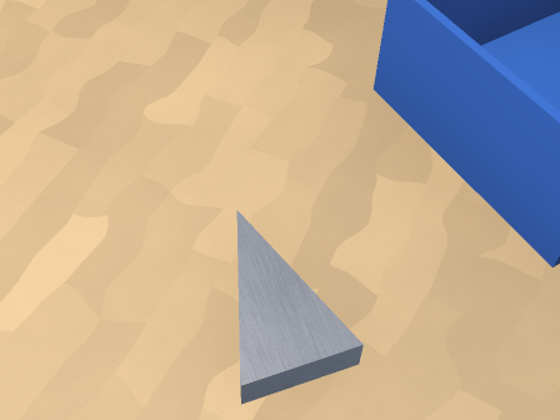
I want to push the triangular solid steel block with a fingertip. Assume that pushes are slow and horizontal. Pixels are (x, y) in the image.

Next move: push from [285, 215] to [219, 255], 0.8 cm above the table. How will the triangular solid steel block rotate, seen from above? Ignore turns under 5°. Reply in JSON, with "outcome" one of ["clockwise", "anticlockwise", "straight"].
{"outcome": "anticlockwise"}
